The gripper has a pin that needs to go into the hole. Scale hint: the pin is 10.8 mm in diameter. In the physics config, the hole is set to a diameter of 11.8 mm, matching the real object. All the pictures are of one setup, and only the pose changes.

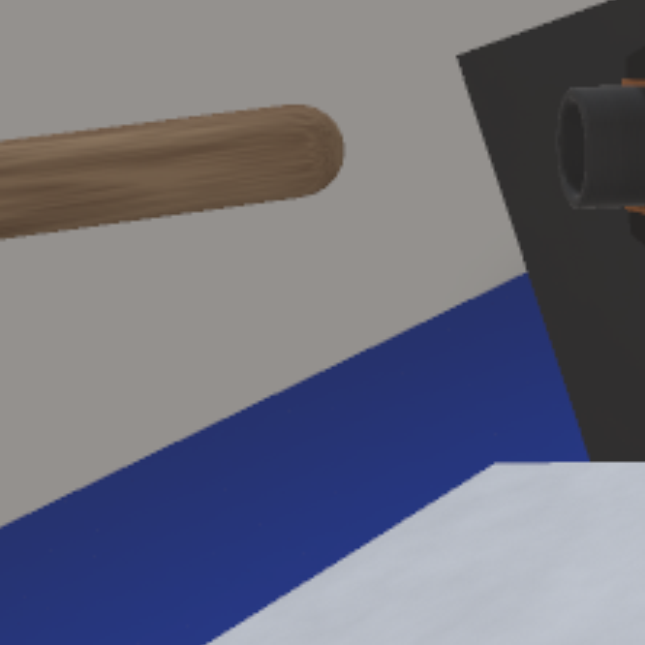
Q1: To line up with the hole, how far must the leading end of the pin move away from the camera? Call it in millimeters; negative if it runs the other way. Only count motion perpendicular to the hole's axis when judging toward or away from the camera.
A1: +0.3
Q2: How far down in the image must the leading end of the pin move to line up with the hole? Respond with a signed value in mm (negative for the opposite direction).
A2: +1.6
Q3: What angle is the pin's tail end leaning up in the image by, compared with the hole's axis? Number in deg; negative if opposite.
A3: -5
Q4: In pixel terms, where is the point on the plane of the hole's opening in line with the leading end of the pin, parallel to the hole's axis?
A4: x=571, y=135
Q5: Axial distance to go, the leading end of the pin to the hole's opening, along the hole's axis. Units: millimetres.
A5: 27.3 mm

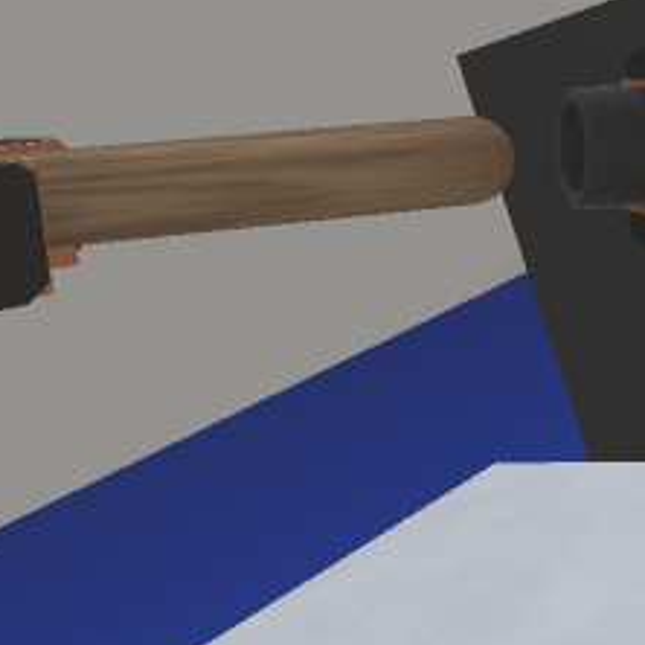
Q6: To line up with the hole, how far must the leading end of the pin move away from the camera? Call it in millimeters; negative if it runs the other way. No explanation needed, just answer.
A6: -2.4
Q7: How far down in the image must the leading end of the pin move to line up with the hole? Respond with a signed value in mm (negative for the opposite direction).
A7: -0.7
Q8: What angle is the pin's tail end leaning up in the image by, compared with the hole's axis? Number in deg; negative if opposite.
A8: -3
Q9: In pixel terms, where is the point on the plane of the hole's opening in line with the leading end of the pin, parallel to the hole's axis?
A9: x=566, y=154
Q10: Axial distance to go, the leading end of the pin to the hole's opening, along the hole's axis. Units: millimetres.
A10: 6.9 mm

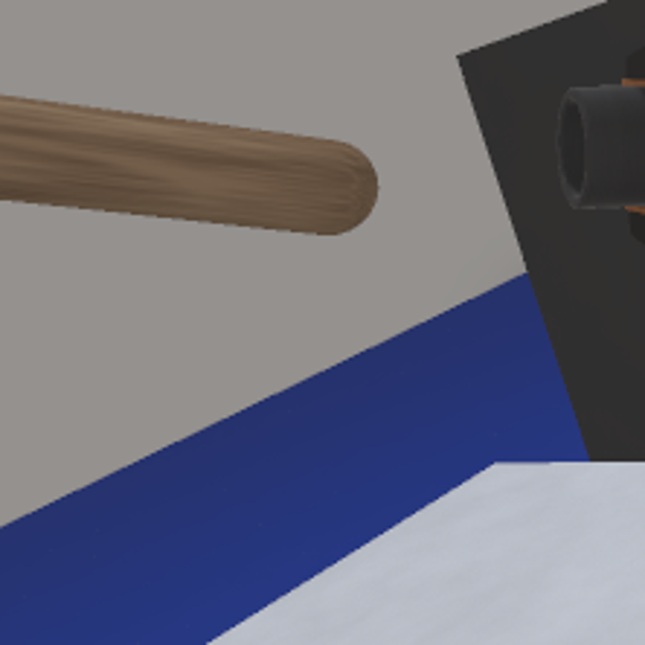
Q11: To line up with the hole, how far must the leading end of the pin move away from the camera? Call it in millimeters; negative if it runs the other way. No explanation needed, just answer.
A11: +2.7
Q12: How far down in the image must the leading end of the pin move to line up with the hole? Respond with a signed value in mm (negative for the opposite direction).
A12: -4.2
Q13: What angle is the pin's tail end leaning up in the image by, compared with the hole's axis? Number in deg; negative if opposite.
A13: +10
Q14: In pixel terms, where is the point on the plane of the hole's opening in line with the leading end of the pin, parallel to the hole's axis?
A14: x=578, y=182
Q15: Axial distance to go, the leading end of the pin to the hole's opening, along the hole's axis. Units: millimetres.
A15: 24.1 mm

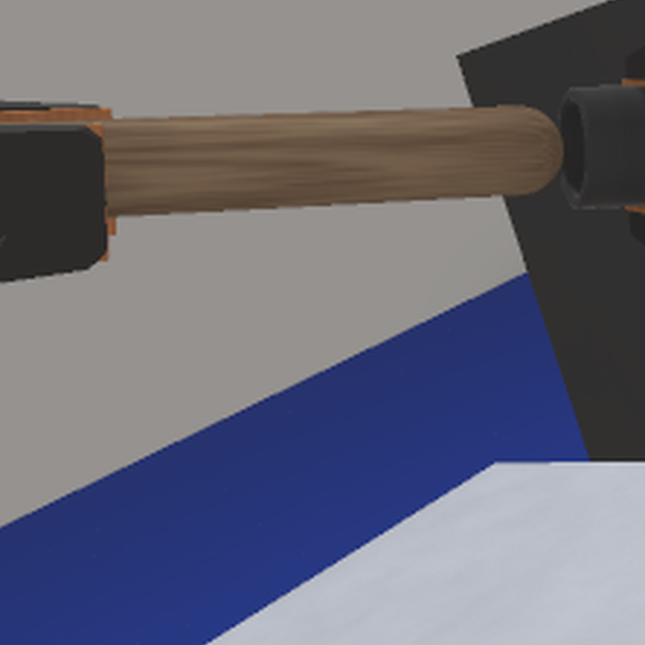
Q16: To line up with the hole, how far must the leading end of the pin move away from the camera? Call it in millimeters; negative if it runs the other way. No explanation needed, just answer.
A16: 0.0
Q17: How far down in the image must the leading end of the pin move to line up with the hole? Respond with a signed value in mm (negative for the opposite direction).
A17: 0.0
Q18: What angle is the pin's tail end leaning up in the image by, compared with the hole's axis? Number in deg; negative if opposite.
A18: 0
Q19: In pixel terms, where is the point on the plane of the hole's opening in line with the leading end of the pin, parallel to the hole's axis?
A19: x=571, y=148
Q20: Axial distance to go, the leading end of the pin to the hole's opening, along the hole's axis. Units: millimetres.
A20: 1.3 mm

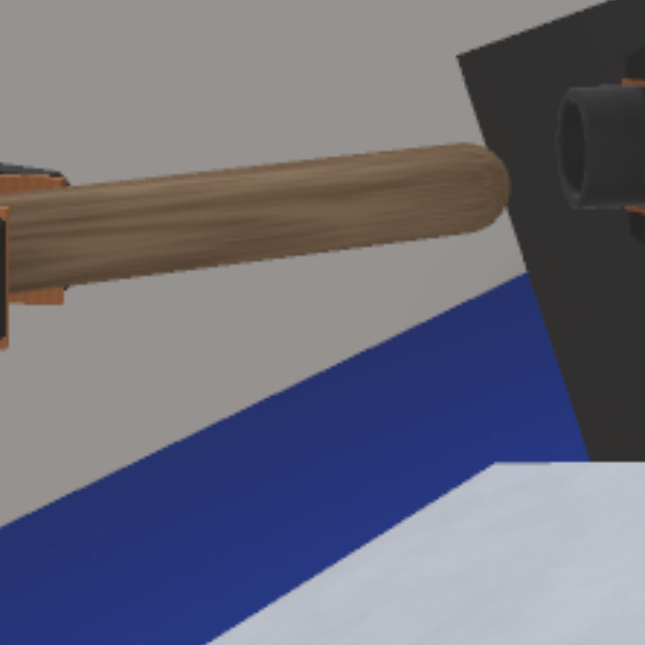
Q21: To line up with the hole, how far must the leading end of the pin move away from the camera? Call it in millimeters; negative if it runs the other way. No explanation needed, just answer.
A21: +0.9
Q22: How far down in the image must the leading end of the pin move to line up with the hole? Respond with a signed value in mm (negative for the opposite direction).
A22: -3.8
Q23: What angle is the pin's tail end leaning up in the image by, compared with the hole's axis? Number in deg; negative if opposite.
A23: -4
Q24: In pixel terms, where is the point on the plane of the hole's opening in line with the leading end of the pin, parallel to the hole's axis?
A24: x=574, y=179
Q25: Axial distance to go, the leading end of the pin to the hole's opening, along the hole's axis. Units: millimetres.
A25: 8.2 mm

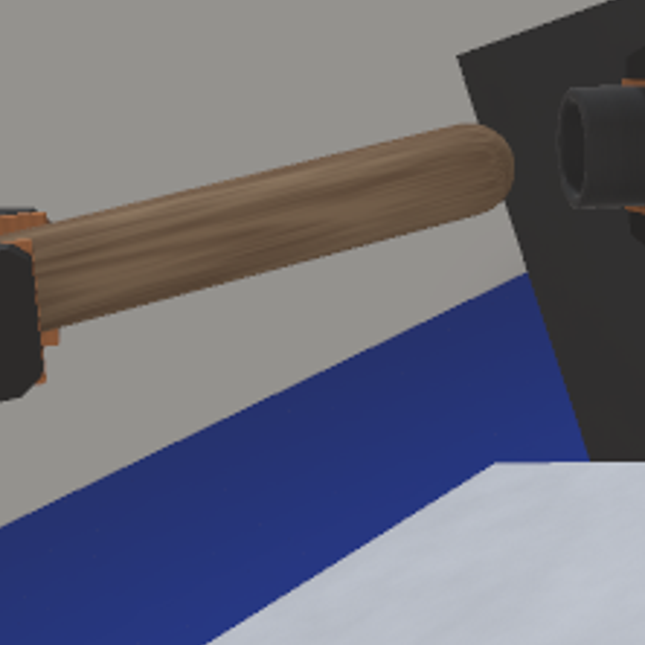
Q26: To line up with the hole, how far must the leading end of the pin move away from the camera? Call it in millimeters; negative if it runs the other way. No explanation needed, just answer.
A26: +4.6
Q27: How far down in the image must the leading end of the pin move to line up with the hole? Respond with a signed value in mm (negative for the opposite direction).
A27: -0.9
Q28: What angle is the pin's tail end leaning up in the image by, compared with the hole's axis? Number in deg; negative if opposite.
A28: -12
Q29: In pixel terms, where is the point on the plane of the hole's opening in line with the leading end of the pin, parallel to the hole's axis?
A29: x=581, y=155
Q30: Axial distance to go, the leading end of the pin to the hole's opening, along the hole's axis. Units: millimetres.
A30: 8.5 mm

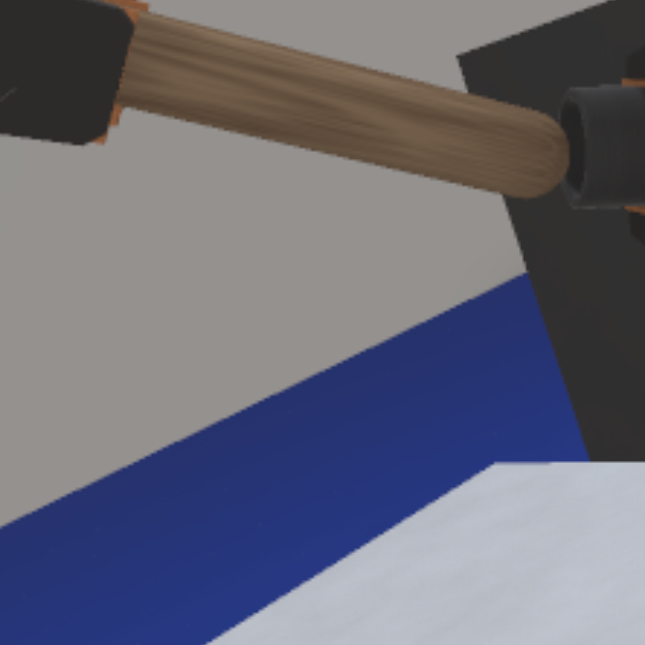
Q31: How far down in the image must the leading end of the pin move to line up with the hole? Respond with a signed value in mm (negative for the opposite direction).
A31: -1.9
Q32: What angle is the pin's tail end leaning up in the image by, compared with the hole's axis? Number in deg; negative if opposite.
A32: +16
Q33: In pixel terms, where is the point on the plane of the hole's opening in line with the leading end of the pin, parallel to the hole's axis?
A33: x=572, y=163
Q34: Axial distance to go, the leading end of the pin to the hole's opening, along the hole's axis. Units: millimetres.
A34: 0.7 mm

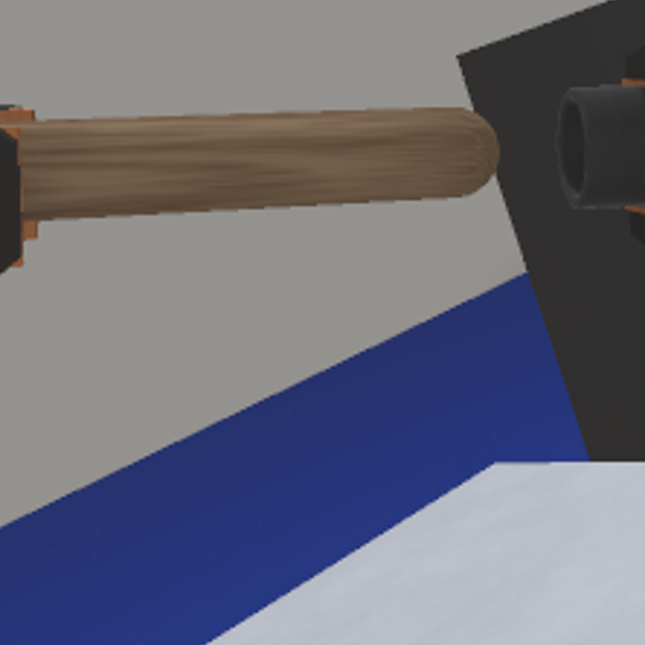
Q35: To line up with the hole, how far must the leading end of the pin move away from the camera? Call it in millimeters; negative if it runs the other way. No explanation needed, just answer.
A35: +0.4
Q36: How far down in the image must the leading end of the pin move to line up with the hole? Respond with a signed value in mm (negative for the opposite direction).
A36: +0.1
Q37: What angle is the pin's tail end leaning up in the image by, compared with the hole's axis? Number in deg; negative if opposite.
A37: 0
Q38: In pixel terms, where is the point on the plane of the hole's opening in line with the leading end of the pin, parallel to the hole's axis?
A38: x=572, y=147
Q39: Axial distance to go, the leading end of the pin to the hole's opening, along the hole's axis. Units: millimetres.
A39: 9.3 mm
